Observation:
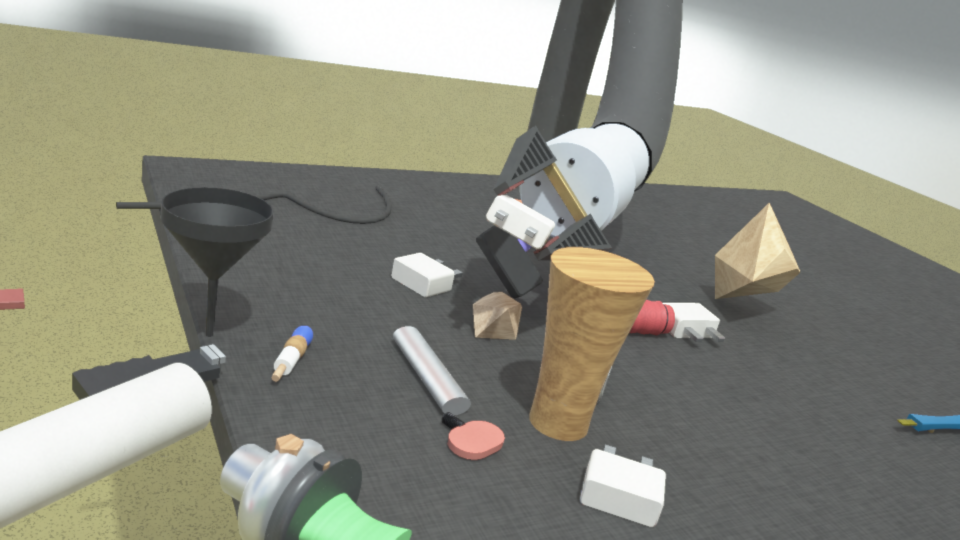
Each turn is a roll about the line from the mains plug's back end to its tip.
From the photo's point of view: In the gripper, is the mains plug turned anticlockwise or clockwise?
Anticlockwise
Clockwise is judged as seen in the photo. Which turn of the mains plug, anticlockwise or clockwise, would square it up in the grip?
Clockwise
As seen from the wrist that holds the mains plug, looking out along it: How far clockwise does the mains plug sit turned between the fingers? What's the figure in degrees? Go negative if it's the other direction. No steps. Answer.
28.3
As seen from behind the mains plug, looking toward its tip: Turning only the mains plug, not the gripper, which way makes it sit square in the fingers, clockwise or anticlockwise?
Anticlockwise
